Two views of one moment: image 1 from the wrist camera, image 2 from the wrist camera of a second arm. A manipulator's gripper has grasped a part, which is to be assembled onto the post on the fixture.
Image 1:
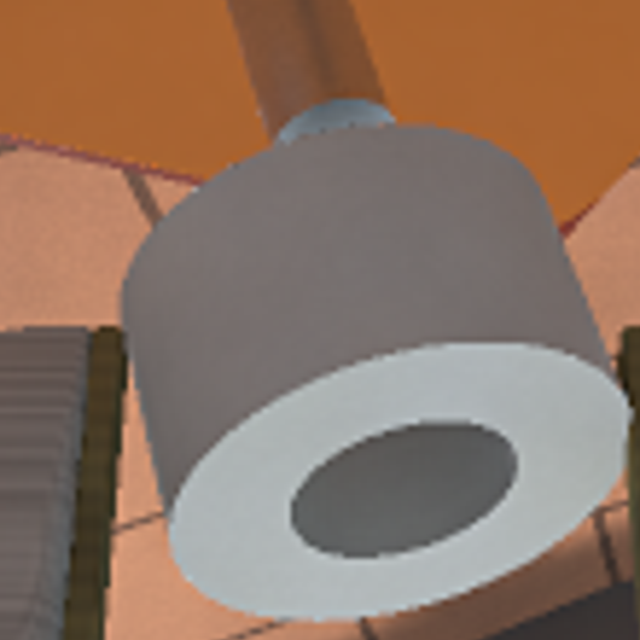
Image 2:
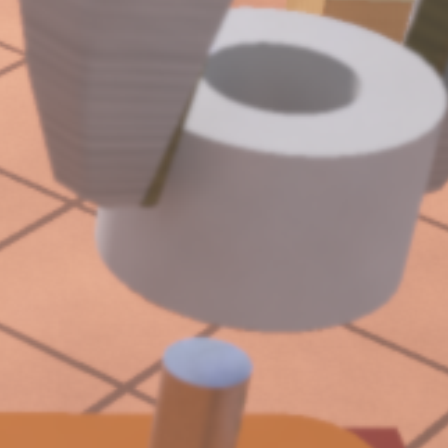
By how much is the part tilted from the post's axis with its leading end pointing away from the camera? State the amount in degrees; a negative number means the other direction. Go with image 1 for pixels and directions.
0

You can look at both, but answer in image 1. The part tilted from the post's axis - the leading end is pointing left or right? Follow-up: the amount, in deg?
0°

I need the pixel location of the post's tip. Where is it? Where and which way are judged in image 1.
(335, 143)

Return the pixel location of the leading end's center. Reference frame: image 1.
(337, 274)

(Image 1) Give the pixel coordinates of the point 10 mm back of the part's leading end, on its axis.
(376, 399)

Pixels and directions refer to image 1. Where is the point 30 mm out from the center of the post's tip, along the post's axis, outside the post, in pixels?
(457, 512)

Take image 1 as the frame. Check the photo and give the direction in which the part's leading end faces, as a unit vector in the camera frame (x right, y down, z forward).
[-0.25, -0.75, 0.61]

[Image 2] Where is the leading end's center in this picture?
(247, 252)

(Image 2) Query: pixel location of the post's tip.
(207, 362)

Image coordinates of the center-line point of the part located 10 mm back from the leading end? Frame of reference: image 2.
(267, 151)

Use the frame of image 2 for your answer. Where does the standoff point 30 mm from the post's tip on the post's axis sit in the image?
(263, 61)

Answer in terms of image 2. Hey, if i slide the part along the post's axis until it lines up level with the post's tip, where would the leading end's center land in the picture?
(228, 354)

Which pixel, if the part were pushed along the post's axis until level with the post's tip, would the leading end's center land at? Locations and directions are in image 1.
(297, 149)
